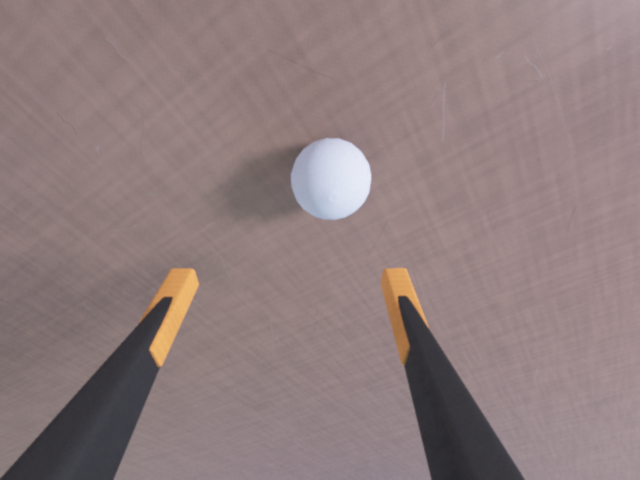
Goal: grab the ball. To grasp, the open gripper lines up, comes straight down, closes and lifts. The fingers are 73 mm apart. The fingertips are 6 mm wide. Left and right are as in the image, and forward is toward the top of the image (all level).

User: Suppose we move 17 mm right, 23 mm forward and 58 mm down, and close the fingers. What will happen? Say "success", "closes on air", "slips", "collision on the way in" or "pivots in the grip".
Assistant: success
